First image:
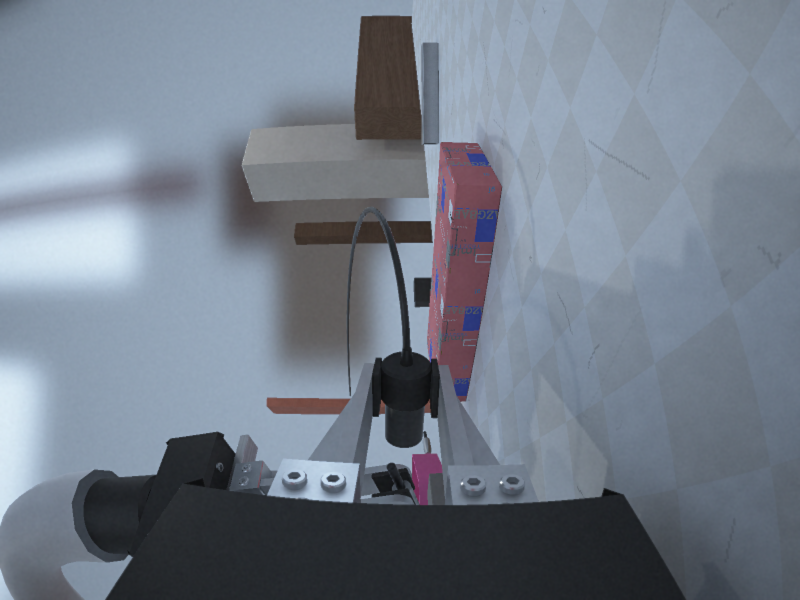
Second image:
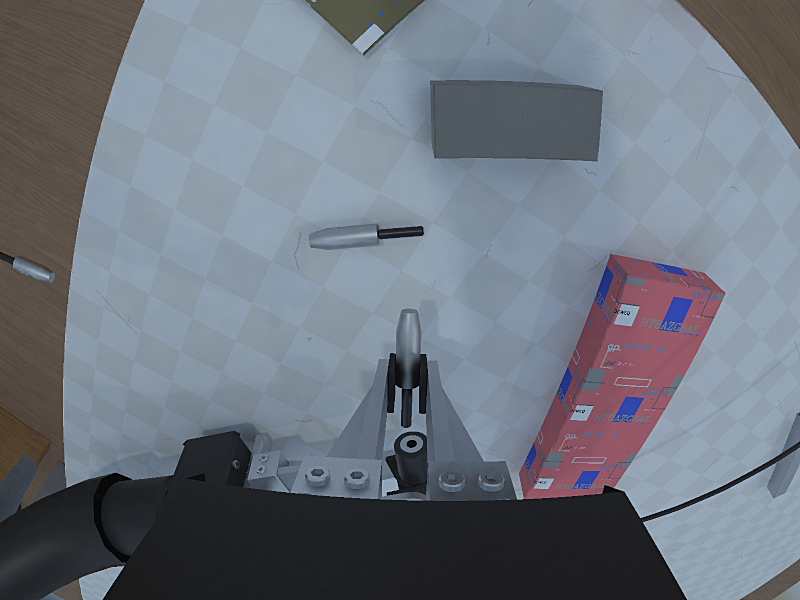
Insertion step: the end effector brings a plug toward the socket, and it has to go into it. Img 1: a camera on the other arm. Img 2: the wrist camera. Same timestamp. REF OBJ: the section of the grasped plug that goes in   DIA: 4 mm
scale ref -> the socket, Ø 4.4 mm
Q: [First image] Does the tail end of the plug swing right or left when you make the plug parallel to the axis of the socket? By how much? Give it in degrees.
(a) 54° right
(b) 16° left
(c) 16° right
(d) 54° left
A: b
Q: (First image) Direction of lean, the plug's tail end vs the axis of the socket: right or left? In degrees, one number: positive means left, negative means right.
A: -16
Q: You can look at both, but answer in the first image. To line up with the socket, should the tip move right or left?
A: right
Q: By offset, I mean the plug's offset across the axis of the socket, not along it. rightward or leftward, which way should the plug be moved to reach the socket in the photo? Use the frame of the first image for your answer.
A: rightward
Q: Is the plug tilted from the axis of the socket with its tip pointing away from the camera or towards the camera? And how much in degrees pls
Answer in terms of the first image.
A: towards, 8°
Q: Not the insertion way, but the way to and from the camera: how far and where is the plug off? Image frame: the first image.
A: 1 mm too close to the camera
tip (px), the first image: [390, 465]
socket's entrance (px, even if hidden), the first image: [403, 435]
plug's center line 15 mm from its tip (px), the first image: [399, 484]
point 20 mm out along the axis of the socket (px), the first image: [402, 470]
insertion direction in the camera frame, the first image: [0.02, -0.90, -0.43]
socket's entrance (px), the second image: [411, 443]
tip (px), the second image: [406, 426]
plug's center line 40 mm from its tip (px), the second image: [409, 326]
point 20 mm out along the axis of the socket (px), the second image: [406, 410]
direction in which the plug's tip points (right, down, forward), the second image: [-0.02, 0.97, 0.26]
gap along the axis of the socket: 16 mm
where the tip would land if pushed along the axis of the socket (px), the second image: [410, 453]
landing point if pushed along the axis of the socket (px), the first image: [390, 436]
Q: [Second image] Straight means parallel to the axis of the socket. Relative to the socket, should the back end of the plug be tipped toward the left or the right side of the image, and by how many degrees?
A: Toward the left side, 9 degrees
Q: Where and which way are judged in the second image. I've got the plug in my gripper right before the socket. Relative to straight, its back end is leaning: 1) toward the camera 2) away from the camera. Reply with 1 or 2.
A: 2
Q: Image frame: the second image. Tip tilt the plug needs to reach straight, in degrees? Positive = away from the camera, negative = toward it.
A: +15°
